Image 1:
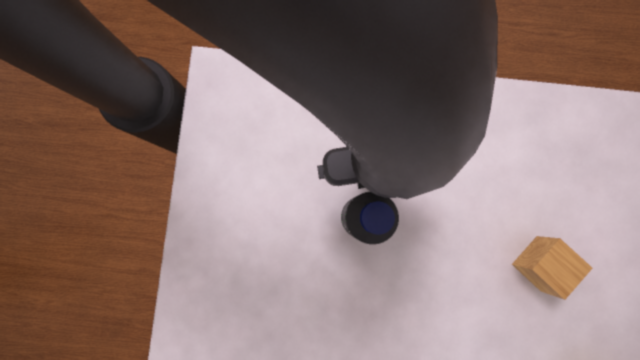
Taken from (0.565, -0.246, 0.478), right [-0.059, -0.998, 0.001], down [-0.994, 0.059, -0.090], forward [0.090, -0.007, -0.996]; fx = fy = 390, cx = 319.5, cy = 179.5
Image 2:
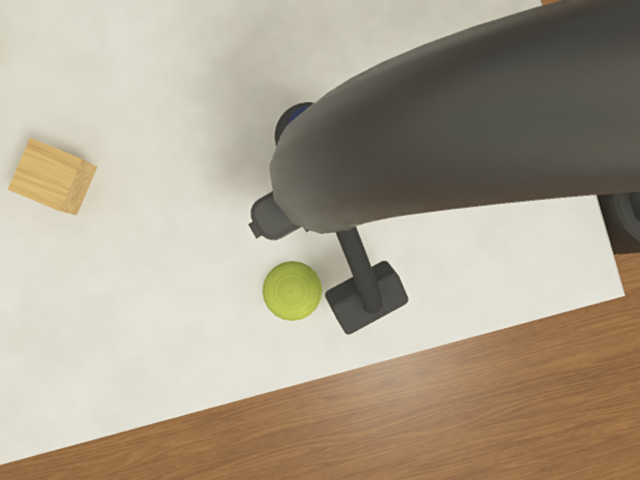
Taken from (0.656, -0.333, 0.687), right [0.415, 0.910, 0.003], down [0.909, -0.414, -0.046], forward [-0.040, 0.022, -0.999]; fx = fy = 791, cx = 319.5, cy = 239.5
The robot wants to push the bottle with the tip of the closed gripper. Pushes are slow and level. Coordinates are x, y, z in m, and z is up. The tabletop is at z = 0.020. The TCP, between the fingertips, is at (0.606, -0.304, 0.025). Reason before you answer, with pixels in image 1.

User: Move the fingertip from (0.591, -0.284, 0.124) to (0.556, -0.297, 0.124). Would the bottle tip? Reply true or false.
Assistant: Center of mass: (368, 217)
Path: (359, 183) to (376, 221)
The push is 0.104 m up, and the edge of the base is 0.025 m past the center of mass.
Tipping takes table friction over about 0.2, and most tables have more.
Answer: true
